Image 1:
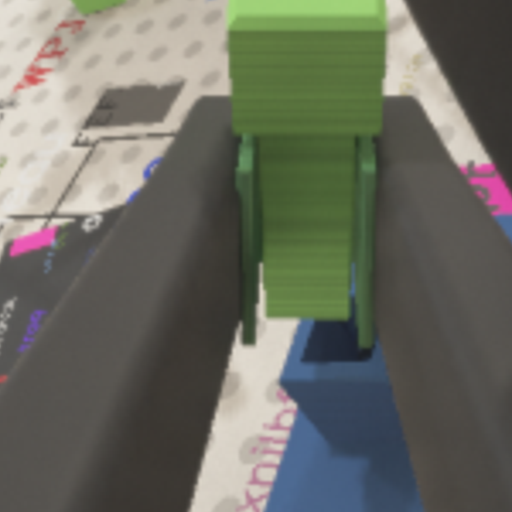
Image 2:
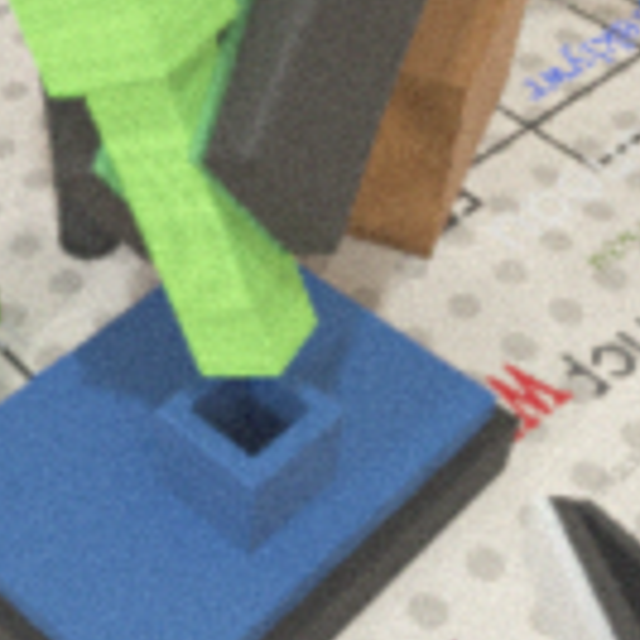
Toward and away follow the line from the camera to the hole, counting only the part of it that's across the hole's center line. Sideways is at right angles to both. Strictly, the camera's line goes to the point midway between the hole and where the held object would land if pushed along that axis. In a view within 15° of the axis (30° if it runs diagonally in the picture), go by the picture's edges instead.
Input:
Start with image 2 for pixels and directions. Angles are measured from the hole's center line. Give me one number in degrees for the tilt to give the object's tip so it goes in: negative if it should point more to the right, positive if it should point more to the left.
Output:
+22°

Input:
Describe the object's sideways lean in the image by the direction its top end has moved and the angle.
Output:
Left, 22°

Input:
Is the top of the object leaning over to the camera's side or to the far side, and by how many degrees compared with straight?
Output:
To the far side, 17 degrees.

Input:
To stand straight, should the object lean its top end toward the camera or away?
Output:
toward

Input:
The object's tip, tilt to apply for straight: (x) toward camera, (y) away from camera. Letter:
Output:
y

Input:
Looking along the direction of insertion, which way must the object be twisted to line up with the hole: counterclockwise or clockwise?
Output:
clockwise

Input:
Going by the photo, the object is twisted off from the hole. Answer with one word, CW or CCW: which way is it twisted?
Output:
CCW

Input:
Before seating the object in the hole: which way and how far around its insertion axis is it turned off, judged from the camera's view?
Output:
counterclockwise 17°
